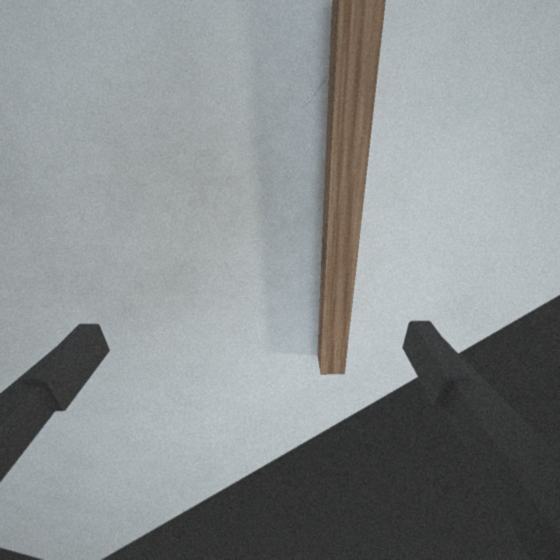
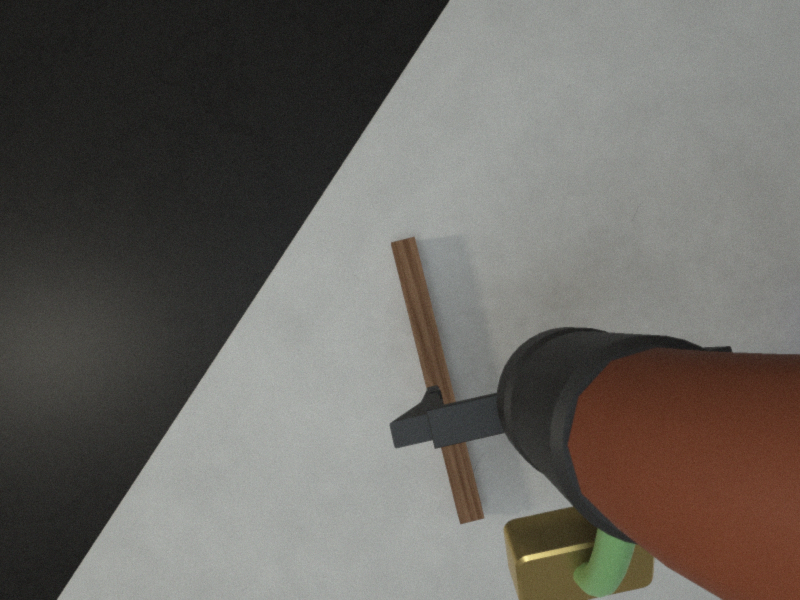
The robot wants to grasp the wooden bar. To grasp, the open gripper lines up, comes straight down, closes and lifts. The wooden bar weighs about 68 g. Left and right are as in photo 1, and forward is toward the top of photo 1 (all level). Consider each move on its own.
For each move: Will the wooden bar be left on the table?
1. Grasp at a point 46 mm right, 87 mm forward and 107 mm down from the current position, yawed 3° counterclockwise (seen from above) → No.
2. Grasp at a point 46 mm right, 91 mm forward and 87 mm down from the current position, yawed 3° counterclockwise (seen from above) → Yes.
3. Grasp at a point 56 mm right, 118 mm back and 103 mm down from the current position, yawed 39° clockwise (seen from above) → Yes.
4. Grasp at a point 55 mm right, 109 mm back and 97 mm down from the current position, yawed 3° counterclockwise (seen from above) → No.
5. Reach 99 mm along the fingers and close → Yes.
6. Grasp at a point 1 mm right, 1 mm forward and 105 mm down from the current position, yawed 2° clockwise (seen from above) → Yes.
